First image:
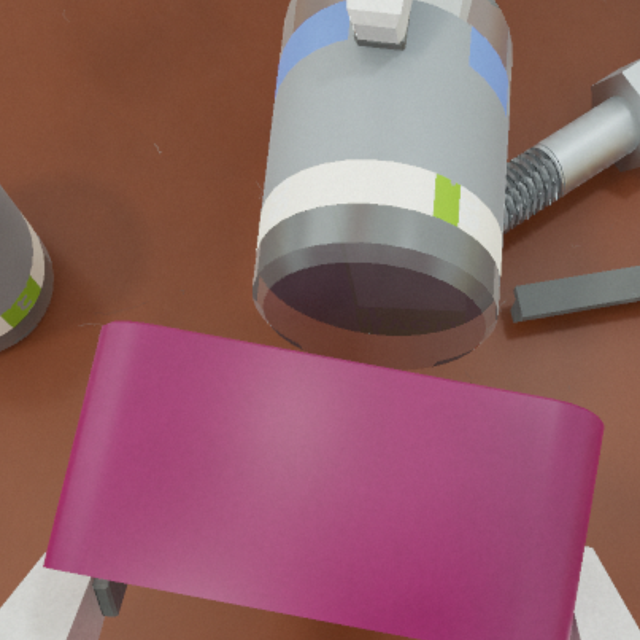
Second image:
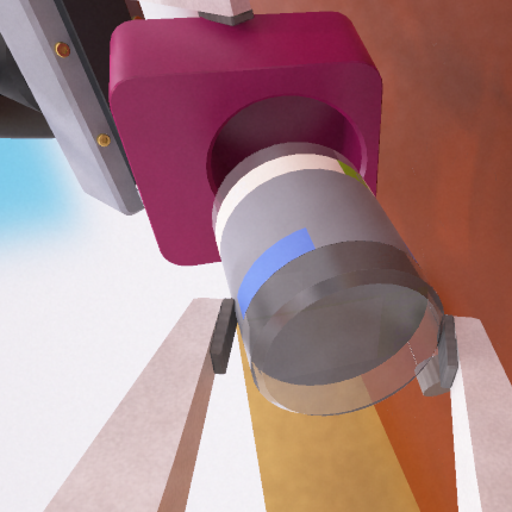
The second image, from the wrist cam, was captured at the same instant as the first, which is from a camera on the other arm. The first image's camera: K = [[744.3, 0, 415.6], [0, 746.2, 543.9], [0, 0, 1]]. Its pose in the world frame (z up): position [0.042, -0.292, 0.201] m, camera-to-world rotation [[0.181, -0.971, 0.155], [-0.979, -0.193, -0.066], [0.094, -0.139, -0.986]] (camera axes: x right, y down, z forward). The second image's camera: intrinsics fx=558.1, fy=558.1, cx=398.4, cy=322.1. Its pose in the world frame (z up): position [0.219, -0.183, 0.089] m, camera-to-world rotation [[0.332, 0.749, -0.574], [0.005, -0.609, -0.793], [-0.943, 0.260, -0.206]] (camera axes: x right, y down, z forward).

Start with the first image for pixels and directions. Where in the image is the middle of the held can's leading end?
[375, 324]
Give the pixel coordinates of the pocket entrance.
[360, 446]
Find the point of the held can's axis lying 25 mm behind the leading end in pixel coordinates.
[386, 195]
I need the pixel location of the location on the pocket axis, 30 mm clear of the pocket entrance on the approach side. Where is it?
[393, 286]
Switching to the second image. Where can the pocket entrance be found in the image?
[290, 169]
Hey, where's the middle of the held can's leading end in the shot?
[291, 211]
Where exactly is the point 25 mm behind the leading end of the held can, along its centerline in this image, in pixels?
[316, 266]
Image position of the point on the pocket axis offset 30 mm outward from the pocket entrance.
[309, 235]
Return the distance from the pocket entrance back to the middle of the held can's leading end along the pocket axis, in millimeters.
21.2
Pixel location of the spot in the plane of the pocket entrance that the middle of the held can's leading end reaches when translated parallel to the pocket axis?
[279, 166]
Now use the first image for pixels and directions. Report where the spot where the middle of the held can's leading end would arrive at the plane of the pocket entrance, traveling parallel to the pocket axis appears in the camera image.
[351, 440]
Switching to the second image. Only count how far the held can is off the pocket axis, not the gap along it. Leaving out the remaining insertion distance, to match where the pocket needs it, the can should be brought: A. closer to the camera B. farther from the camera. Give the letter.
B
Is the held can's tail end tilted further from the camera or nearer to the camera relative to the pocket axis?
nearer
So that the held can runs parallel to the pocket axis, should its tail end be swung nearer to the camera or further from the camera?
further
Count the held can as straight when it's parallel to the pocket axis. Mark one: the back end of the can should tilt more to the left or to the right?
left
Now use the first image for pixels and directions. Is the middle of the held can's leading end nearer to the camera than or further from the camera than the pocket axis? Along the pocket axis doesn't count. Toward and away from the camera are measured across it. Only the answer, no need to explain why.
nearer
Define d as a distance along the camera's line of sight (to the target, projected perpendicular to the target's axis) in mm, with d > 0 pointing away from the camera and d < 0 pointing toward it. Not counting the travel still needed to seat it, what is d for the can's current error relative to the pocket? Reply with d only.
-2.9
